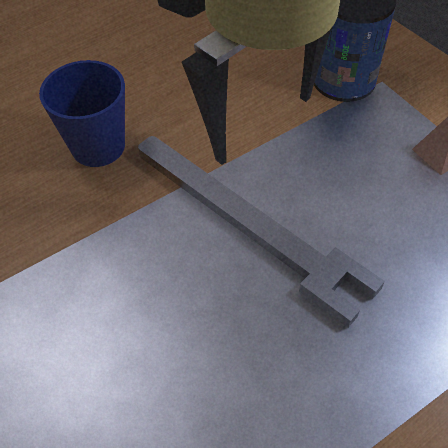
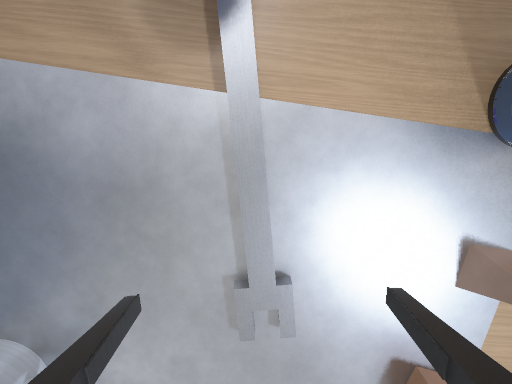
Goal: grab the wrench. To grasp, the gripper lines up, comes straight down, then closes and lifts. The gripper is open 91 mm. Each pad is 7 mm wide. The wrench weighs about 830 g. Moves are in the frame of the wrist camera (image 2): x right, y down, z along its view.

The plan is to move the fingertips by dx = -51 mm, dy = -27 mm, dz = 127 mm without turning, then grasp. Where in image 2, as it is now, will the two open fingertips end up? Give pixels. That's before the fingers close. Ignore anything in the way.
(144, 209) and (251, 205)

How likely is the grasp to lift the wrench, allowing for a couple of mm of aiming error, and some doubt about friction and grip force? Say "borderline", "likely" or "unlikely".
unlikely
